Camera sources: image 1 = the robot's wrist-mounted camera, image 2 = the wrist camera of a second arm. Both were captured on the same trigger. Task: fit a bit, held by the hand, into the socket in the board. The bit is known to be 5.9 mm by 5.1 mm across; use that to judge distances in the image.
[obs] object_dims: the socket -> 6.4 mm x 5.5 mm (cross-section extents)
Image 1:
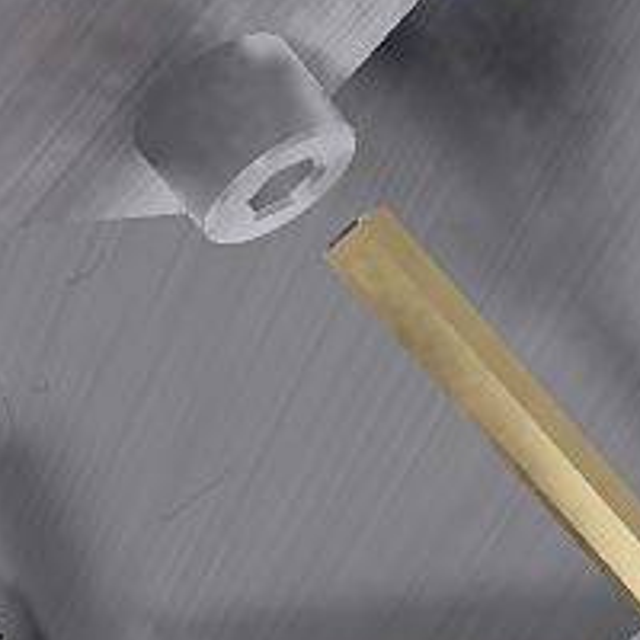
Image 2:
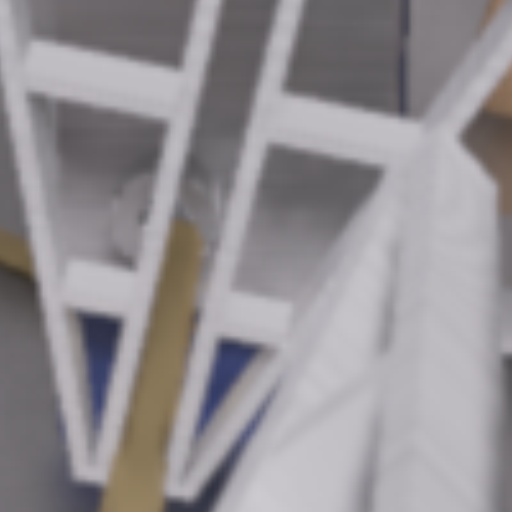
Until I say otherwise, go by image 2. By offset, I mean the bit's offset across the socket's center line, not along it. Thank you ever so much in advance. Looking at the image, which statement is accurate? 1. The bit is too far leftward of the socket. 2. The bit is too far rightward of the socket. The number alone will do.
2

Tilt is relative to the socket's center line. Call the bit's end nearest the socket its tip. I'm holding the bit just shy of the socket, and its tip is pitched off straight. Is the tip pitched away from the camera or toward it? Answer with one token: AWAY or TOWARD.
TOWARD

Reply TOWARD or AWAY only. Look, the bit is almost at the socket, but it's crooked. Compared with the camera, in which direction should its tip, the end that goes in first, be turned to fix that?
AWAY

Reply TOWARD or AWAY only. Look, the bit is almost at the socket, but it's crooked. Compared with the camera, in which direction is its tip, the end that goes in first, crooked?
TOWARD

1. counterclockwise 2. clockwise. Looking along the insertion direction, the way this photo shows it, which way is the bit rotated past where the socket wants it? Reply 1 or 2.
2

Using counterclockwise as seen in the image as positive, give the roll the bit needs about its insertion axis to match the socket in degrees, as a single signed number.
12

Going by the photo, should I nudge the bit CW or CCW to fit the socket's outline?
Nudge it 12° CCW.
